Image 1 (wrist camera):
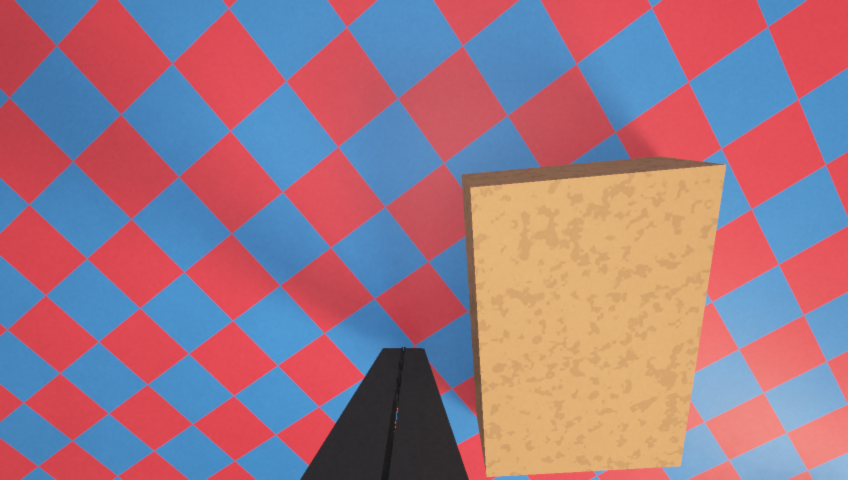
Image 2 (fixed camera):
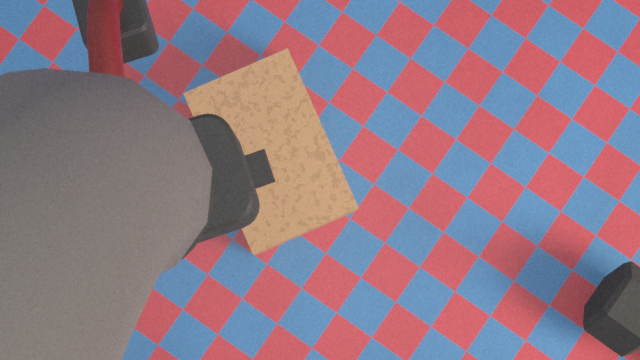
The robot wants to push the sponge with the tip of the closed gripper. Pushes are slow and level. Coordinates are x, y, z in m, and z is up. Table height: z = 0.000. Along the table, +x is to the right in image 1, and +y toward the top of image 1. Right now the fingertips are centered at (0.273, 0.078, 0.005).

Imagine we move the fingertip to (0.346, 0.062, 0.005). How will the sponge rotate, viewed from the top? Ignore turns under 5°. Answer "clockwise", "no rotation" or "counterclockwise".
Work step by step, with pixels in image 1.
The push goes from (404, 352) to (589, 390).
In image 1, it goes mostly right.
The center of mass is at (571, 320). Projected to the push's height, it's at (561, 307).
The push's line passes below the center of mass.
Pushing right, below the center of mass, turns it counterclockwise.
Answer: counterclockwise

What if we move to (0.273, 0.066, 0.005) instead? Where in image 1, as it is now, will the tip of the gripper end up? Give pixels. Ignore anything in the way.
(404, 378)
